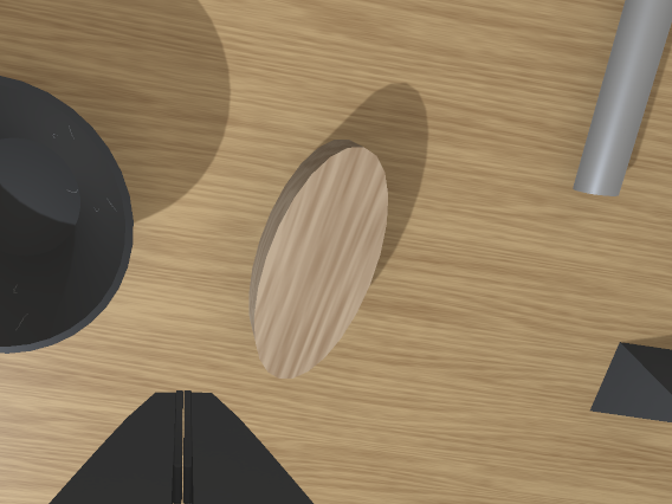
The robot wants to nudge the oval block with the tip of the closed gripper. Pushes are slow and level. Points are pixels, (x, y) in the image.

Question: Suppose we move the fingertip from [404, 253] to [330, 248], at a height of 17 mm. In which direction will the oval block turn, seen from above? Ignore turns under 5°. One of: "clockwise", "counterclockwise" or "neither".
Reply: counterclockwise
